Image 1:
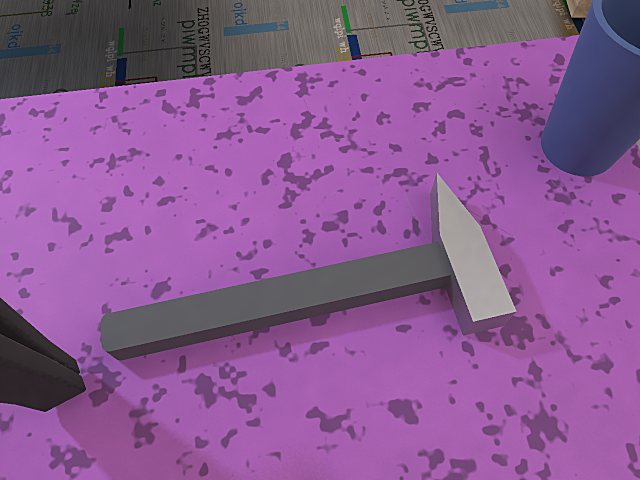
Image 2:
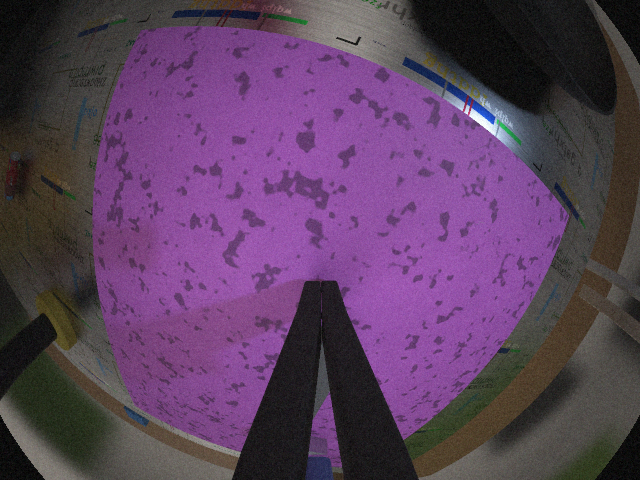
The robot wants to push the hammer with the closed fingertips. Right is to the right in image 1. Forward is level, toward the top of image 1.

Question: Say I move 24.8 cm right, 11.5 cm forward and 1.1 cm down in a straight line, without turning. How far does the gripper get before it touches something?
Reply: About 1.5 cm
